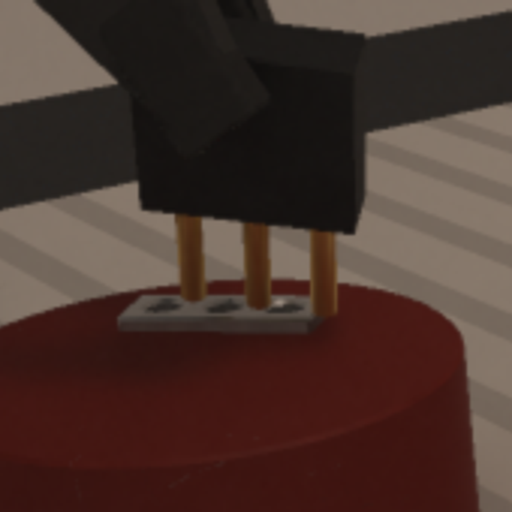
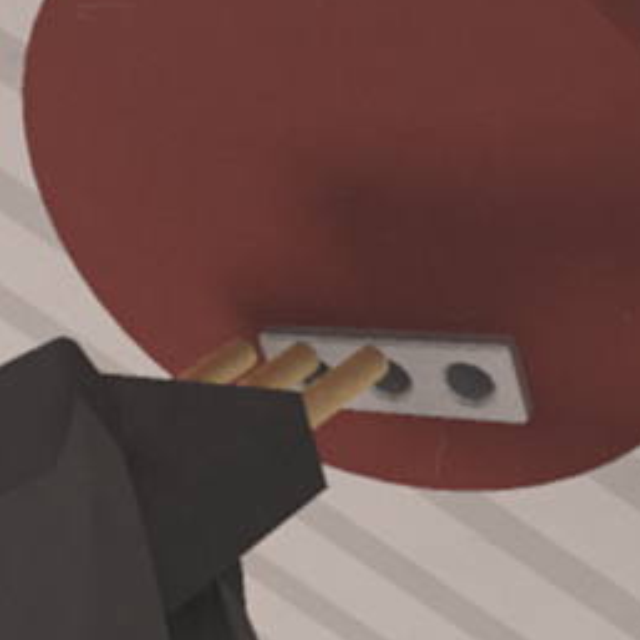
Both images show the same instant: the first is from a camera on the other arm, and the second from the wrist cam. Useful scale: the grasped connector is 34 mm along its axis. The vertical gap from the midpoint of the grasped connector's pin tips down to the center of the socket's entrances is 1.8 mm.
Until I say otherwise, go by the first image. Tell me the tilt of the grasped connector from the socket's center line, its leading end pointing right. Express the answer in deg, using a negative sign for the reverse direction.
-5

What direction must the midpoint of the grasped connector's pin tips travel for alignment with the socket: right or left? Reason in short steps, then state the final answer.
Leading end at (258, 302), socket at (223, 305)
Gap along the axis ≈ 1.8 mm
Pushed straight in, it lands at (261, 317)
Its miss has a component of 35.3 px right
Scale that way ≈ 8.15 px/mm
Offset = 35.3 / 8.15 = 4.3 mm
So: Left

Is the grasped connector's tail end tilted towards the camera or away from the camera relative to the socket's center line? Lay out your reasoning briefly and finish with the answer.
If it were straight, the grasped connector would be seen about 73° from end-on
It's seen about 56° from end-on
Its tail end leans 73 - 56 = 17° towards the camera, so its leading end points away from the camera
So: Towards

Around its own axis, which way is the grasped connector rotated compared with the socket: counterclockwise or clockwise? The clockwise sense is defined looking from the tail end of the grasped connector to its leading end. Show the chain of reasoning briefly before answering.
Across its leading end, its midline runs from (181, 293) to (335, 311)
Matched to the socket, that would run from (184, 288) to (333, 316)
So it's rolled about 7° counterclockwise
So: Counterclockwise

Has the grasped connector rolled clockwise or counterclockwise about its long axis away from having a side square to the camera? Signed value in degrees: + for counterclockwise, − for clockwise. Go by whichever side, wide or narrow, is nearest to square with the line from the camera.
-11

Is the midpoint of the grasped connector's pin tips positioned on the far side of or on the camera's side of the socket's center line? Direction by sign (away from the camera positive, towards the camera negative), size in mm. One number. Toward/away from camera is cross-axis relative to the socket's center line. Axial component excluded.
-6.1
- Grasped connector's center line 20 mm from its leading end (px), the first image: (252, 153)
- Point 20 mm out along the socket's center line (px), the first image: (198, 142)
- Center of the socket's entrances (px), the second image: (385, 379)
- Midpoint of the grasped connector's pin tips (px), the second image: (305, 356)
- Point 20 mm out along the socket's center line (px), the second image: (294, 537)
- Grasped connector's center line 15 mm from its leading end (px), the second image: (198, 432)
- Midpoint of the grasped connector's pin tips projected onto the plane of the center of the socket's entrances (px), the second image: (313, 343)

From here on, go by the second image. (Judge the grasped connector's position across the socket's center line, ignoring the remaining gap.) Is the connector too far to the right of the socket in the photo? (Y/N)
N

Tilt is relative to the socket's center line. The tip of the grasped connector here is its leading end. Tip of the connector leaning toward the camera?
No

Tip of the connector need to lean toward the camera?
Yes
